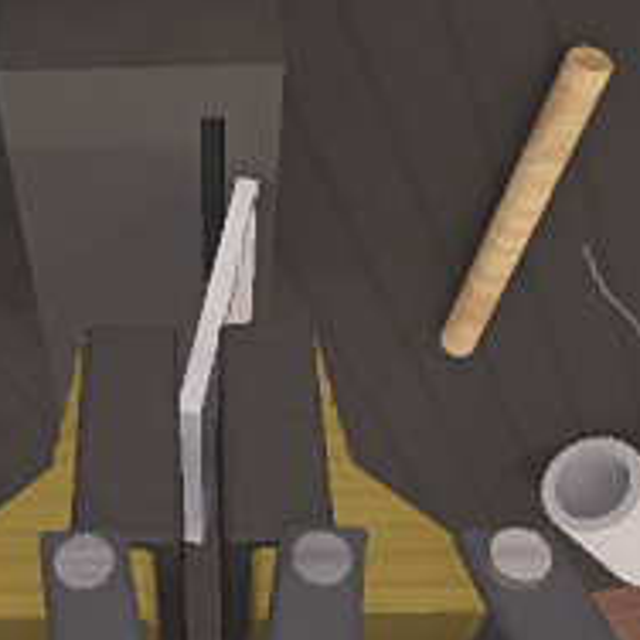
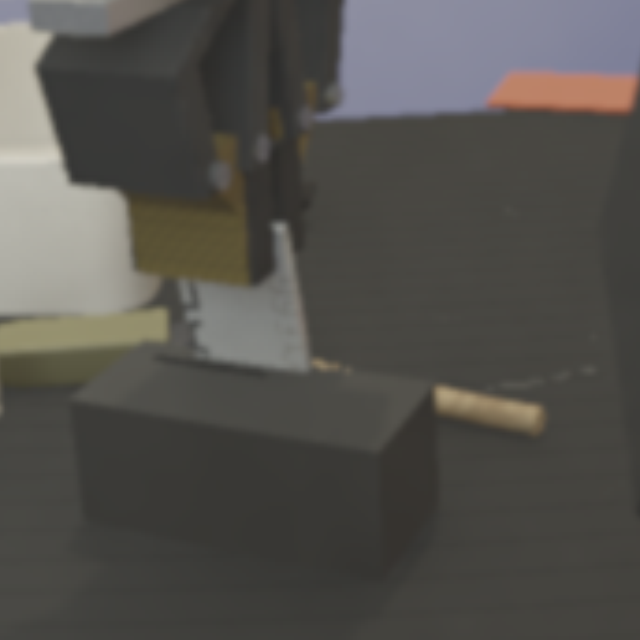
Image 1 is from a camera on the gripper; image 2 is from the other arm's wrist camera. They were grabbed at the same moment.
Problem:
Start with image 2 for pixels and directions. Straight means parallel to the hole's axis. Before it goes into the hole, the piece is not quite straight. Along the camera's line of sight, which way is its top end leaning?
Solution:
Toward the camera
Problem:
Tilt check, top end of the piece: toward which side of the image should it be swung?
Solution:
Right
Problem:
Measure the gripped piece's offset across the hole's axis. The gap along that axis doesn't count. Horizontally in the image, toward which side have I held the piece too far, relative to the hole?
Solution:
The right.
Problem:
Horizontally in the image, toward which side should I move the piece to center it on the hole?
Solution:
The left.
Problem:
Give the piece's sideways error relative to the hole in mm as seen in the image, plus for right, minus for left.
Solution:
+8.5 mm
